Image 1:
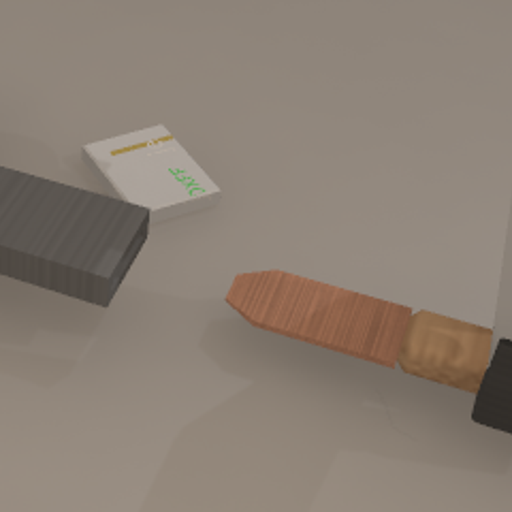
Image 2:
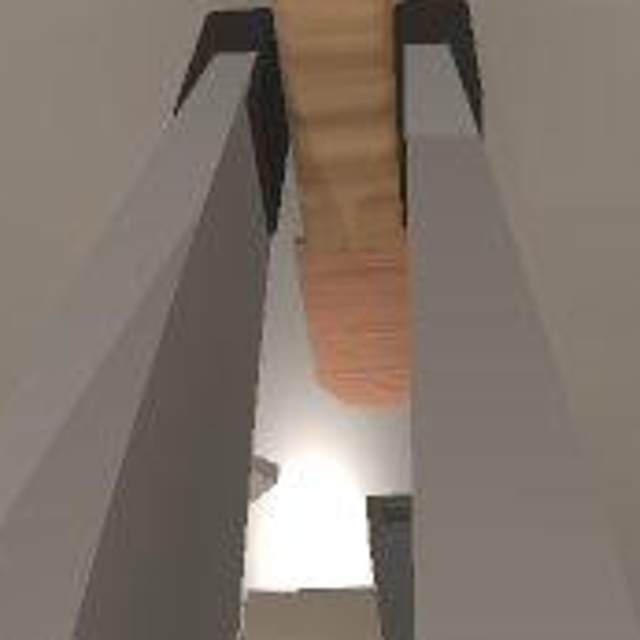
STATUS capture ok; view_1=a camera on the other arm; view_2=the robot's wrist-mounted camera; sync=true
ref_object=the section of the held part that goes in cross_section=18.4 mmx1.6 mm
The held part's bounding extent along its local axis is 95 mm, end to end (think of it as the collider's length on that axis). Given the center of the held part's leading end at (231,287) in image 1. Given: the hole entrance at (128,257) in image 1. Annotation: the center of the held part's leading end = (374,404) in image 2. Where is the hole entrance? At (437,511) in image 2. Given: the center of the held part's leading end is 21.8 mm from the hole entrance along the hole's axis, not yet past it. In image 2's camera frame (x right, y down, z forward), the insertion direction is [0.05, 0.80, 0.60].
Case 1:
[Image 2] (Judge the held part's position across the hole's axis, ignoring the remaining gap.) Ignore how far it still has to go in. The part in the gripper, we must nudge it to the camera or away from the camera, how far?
To the camera, 9.2 mm.
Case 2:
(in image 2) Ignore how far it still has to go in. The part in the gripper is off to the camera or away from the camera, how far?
Away from the camera, 9.2 mm.
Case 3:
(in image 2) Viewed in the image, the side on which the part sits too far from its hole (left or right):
Left
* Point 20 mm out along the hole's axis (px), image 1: (214,282)
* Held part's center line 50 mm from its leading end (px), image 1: (455,353)
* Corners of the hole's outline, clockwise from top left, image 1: (145,224), (144,236), (112,291), (112,279)
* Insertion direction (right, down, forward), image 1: [-0.90, -0.28, 0.34]
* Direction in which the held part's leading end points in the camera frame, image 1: [-0.90, -0.27, 0.34]
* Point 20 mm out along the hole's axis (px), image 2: (435,448)
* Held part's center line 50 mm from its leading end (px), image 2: (350,177)
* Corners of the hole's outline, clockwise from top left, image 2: (381,507), (490,499), (492,514), (382,523)
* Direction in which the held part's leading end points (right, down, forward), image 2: [0.05, 0.80, 0.60]
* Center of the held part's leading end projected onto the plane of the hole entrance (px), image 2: (381,475)
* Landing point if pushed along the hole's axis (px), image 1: (141,260)
